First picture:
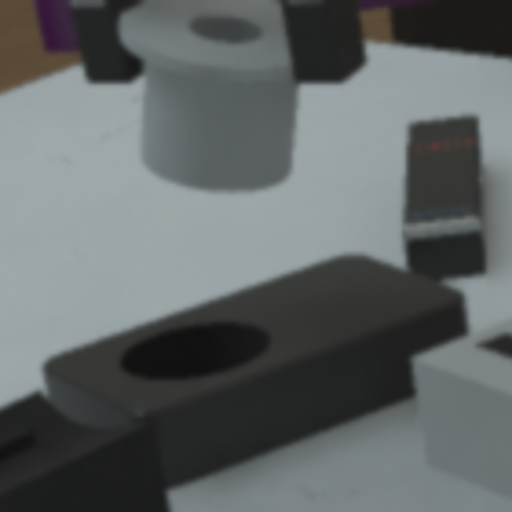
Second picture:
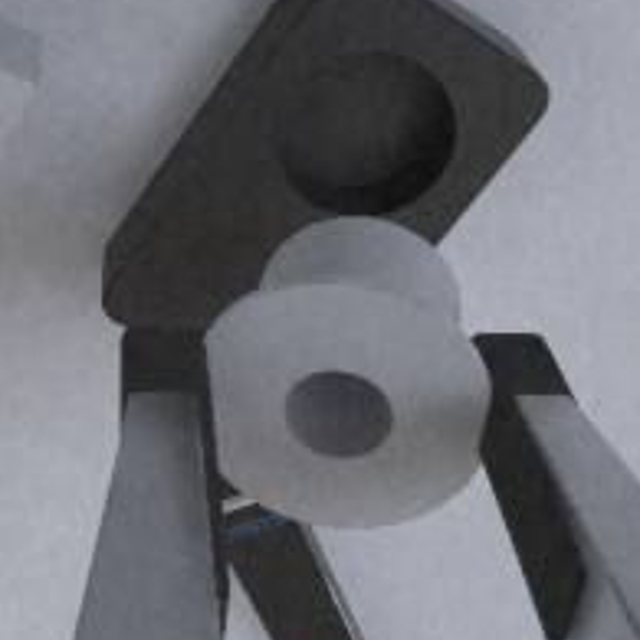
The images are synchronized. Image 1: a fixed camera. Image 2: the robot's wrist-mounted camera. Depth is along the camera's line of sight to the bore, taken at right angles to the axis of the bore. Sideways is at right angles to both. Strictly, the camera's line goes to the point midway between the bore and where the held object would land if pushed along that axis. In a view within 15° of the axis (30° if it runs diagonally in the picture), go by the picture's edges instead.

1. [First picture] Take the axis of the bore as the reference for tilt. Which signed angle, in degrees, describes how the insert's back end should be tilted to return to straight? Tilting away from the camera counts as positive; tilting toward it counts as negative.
+7°

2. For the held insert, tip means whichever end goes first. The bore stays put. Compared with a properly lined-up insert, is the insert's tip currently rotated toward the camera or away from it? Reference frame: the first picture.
The tip is rotated 7° away from the camera.

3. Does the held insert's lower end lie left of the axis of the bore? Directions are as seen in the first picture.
no

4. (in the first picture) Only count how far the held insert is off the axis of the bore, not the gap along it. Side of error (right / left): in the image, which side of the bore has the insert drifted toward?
Right

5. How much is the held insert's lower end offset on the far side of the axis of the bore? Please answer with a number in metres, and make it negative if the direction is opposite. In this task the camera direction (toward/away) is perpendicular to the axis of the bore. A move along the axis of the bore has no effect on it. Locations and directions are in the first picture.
0.0054
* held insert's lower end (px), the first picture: (216, 161)
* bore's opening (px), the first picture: (195, 350)
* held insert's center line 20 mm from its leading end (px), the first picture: (224, 47)
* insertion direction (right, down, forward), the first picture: [0.13, 0.84, 0.53]
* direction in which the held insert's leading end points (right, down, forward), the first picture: [-0.11, 0.79, 0.60]
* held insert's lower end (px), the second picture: (360, 305)
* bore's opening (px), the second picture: (366, 136)
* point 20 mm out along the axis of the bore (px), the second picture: (392, 201)
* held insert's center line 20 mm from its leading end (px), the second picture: (341, 399)
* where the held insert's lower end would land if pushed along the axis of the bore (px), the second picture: (327, 193)
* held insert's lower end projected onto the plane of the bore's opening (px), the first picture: (245, 331)

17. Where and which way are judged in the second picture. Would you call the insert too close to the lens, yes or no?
No
